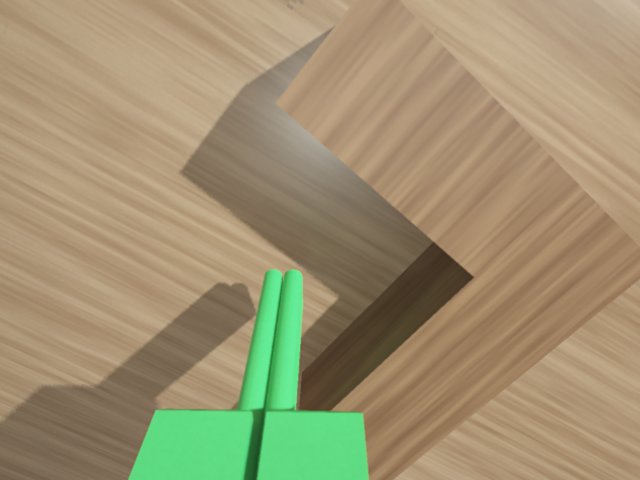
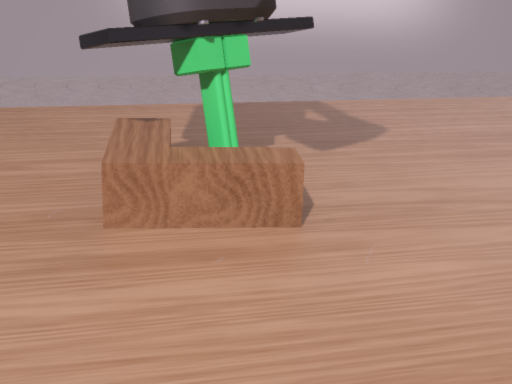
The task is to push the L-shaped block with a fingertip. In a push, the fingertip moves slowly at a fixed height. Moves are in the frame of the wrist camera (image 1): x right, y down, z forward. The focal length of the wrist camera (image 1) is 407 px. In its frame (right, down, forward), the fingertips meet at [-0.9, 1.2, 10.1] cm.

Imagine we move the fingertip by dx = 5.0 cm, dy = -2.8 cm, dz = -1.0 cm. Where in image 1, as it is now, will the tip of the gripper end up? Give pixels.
[503, 171]

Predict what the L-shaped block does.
It slides, and turns clockwise by about 25° (seen from above).

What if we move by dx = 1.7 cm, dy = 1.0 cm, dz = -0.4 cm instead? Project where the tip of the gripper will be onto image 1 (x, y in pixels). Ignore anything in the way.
[355, 332]

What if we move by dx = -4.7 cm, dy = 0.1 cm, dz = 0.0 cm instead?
[92, 295]
